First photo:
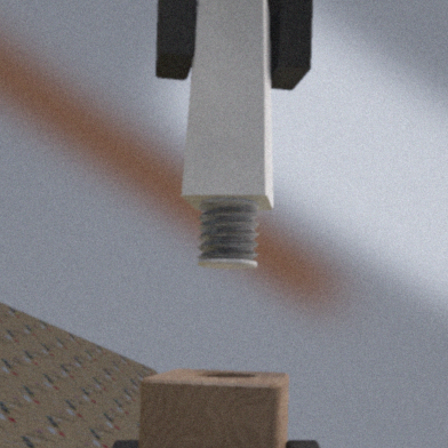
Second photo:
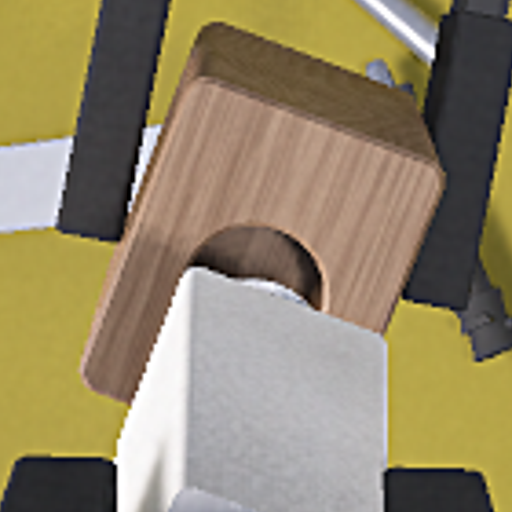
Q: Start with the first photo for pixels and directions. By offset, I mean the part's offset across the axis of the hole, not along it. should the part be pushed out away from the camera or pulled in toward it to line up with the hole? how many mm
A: pushed out away from the camera, 2.0 mm
